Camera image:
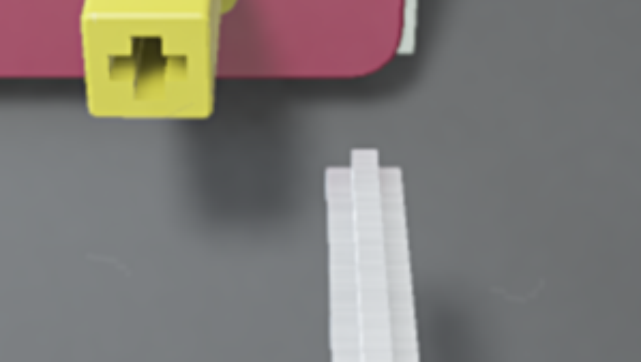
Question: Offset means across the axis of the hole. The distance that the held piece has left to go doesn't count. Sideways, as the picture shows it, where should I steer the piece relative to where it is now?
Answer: Further left
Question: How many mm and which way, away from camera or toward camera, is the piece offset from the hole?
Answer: 8 mm away from the camera.
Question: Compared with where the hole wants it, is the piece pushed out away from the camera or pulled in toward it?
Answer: Pushed out
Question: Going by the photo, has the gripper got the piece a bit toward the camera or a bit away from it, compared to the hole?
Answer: A bit away from the camera, 8 mm.
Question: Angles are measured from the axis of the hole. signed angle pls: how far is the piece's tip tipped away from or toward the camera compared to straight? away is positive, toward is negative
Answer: -2.3°
